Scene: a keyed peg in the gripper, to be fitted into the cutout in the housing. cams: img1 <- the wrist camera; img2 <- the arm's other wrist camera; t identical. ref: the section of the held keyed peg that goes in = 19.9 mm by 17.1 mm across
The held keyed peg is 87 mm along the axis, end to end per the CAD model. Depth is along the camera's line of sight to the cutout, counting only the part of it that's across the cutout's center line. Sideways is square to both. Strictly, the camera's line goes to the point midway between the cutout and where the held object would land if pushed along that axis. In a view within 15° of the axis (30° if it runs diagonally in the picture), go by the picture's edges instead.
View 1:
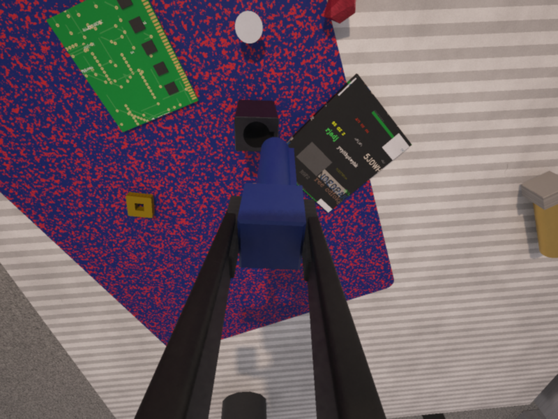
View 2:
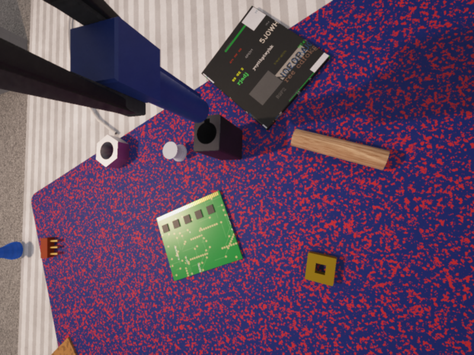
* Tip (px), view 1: (275, 149)
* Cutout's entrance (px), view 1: (256, 135)
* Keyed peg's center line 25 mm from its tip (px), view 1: (274, 168)
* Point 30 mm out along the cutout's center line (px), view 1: (256, 152)
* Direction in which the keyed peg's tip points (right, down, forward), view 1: [0.01, -0.58, 0.81]
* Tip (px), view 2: (198, 111)
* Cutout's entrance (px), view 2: (206, 133)
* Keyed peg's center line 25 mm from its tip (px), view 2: (179, 101)
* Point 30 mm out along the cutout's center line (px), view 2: (184, 122)
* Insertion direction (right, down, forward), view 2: [0.37, 0.08, 0.92]
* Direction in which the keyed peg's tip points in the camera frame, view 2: [0.32, 0.00, 0.95]
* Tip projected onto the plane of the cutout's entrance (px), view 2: (210, 118)
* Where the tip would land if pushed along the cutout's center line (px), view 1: (273, 140)
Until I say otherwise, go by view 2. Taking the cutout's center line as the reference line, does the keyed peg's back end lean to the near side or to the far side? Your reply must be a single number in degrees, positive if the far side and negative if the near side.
-5
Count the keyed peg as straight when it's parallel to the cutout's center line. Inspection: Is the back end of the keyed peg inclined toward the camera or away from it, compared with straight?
The back end is inclined 5° toward the camera.
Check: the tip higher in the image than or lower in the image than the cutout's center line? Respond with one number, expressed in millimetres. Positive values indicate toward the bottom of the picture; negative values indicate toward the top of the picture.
-11.3
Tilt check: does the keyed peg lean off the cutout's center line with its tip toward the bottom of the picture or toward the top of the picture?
Up
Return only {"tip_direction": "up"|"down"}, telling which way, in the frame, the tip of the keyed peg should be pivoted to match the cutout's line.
{"tip_direction": "down"}
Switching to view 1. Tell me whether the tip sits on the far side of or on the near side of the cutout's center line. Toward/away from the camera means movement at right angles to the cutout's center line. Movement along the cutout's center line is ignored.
Far side
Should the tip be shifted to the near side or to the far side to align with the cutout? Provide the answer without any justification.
Near side
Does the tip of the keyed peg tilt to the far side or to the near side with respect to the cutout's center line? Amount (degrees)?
Near side, 3°
